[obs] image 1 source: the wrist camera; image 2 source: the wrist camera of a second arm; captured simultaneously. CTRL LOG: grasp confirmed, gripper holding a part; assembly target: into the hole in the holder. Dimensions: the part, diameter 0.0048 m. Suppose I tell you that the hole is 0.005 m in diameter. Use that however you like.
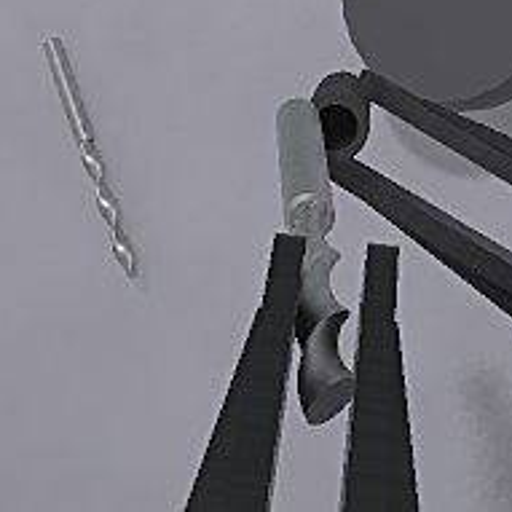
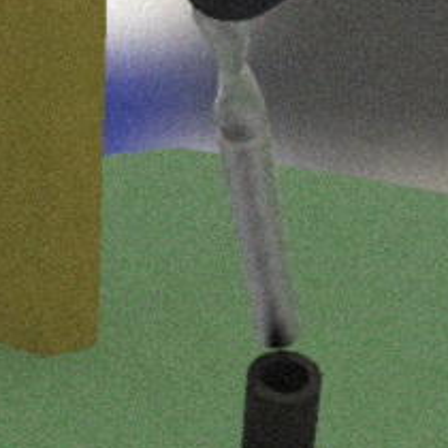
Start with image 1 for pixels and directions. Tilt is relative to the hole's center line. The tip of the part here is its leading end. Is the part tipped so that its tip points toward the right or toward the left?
Its tip points toward the left.

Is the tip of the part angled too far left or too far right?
Too far left

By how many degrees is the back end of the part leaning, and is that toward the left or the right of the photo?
5°, toward the right.

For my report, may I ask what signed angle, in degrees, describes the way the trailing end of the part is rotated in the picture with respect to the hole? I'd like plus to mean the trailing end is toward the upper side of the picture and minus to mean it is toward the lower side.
-14°

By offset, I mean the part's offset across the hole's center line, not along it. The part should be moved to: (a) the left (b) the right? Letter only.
b

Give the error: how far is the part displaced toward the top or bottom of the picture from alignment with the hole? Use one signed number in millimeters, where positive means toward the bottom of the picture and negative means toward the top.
-1.2 mm

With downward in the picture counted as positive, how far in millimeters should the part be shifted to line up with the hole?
+1.2 mm

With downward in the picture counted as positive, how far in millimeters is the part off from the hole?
-1.2 mm
